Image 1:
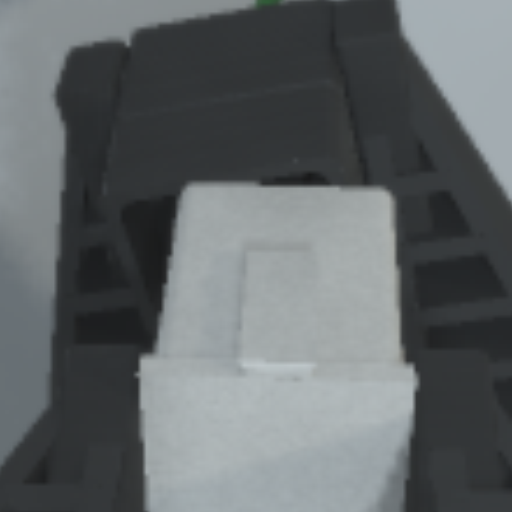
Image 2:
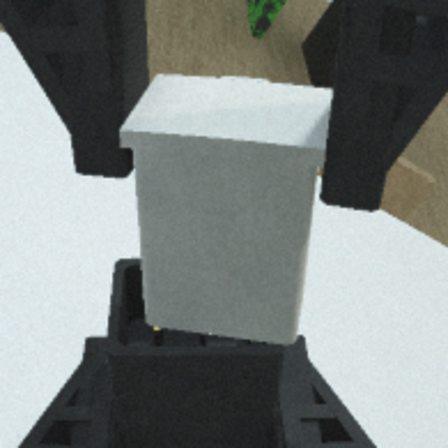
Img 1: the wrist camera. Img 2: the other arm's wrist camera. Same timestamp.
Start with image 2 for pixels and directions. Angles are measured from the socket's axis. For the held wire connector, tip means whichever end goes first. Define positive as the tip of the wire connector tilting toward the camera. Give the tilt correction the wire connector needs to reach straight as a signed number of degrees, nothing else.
-4.2
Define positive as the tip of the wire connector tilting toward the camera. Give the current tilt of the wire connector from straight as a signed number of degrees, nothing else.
4.2
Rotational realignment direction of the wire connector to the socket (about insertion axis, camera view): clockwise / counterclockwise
counterclockwise
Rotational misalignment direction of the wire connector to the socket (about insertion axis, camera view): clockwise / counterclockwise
clockwise
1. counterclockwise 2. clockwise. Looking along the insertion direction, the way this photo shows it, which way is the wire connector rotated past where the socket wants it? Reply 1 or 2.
2
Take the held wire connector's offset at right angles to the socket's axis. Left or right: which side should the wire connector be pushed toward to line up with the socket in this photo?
left
